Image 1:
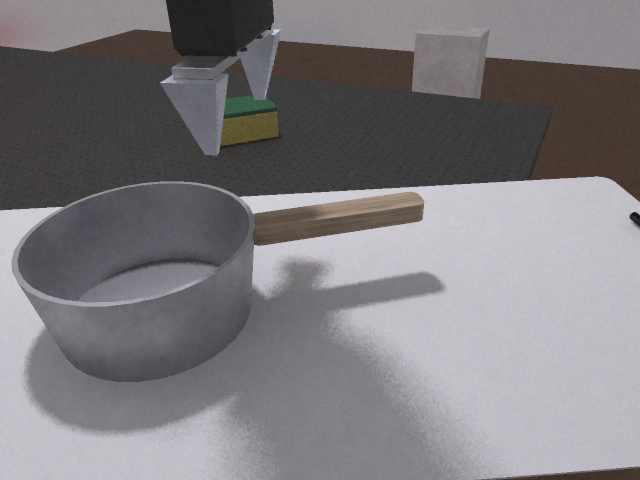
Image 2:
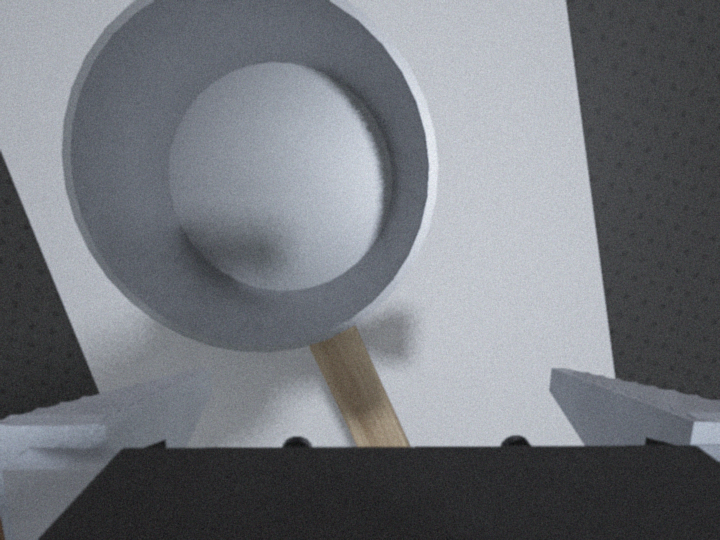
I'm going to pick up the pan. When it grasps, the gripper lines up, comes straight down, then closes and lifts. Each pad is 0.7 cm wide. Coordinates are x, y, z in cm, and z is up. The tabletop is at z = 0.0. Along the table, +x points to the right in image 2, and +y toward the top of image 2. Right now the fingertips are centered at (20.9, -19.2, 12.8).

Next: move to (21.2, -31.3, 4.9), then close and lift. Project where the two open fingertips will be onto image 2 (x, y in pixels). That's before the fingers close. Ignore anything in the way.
(286, 516) and (465, 515)

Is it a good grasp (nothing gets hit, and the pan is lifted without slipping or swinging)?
No

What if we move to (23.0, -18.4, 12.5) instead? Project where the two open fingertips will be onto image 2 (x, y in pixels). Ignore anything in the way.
(287, 348) and (617, 347)

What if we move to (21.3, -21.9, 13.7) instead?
(224, 482) and (573, 480)
